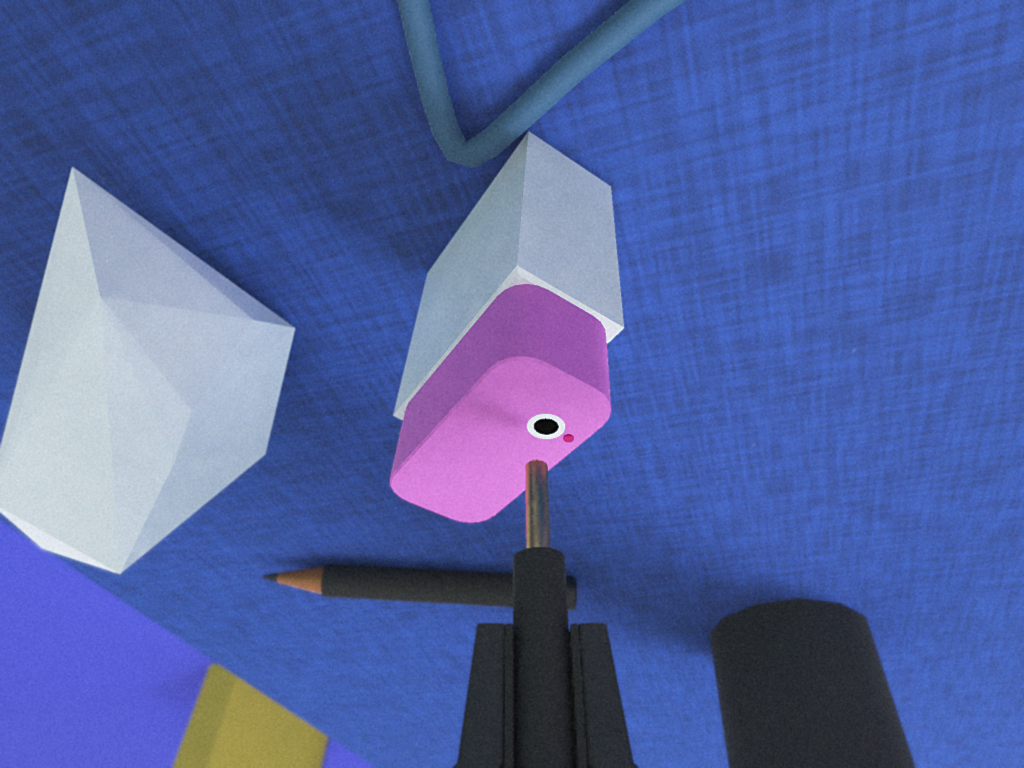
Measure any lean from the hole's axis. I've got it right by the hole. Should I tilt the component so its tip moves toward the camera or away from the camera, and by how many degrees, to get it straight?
Tip away from the camera, 5°
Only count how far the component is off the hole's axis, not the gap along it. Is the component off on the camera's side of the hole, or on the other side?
the other side
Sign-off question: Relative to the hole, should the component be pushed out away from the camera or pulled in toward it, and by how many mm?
In toward the camera, 1.5 mm
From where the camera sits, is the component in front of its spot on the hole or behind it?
behind
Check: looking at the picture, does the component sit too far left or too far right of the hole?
Too far left
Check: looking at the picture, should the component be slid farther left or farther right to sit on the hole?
Farther right
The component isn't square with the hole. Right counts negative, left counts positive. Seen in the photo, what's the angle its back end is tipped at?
-3°
